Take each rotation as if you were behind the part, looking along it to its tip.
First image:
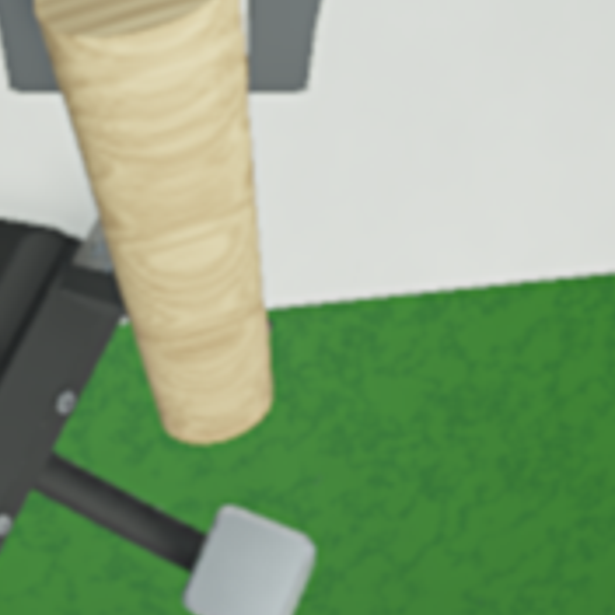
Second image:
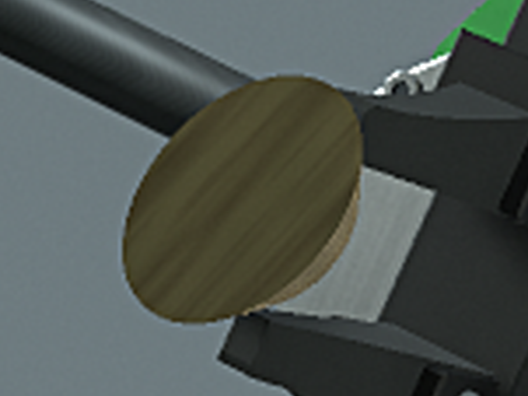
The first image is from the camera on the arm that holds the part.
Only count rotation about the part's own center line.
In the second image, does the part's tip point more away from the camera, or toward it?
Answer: Toward
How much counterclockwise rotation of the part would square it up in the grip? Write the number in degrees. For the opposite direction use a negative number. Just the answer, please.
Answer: -18
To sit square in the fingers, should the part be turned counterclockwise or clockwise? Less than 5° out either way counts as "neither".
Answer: Clockwise
